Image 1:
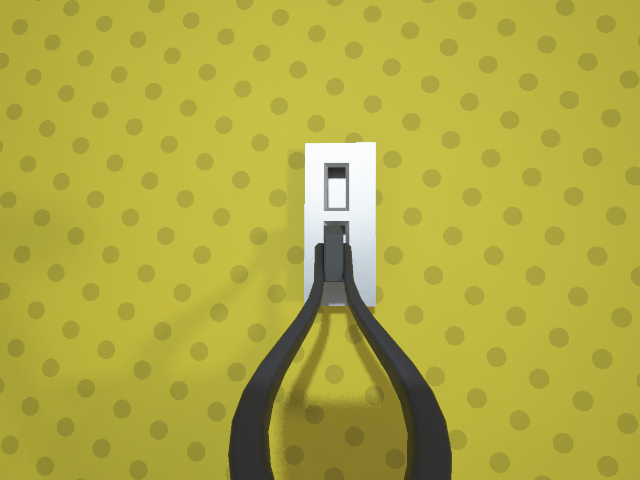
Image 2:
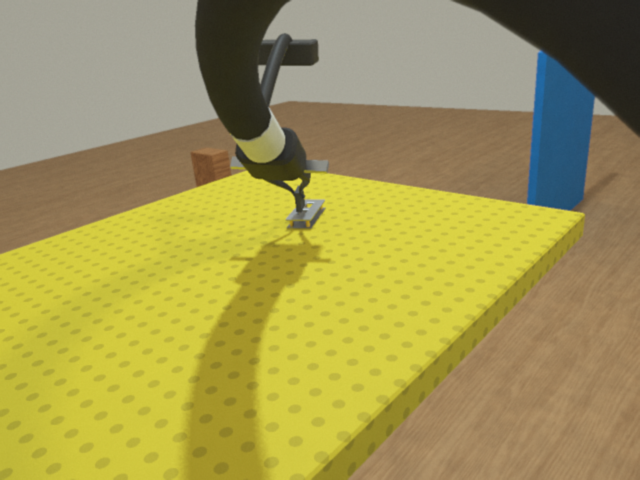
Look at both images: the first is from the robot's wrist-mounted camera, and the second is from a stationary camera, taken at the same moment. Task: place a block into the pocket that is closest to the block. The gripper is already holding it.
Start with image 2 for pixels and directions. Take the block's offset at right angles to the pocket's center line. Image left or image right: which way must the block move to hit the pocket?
Image right
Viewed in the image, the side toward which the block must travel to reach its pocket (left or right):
Right
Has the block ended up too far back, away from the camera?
Yes
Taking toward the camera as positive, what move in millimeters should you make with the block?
0.7 mm
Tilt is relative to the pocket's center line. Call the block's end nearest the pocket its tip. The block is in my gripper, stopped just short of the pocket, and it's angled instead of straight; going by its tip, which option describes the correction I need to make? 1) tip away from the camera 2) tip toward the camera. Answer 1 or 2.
2
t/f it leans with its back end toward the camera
true
